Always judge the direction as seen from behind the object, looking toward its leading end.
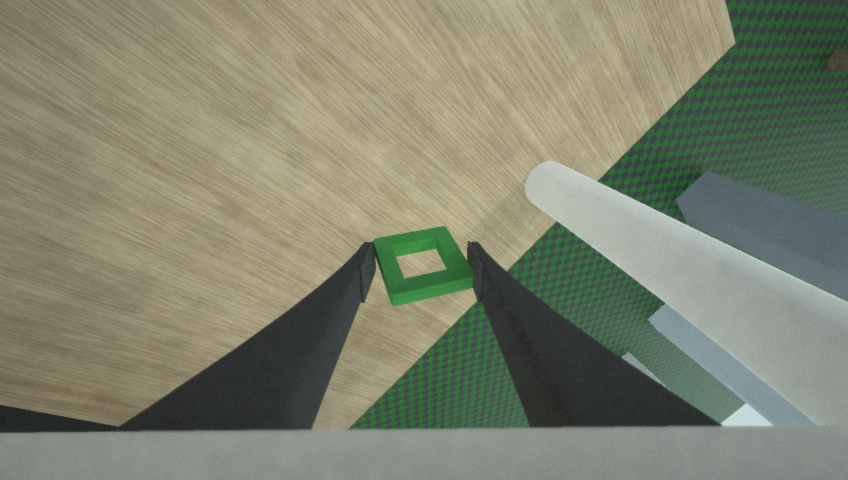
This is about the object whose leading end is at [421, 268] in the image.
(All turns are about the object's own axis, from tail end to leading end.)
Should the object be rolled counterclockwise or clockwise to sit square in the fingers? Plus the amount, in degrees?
clockwise, 18°

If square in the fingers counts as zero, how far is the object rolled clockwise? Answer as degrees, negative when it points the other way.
-18
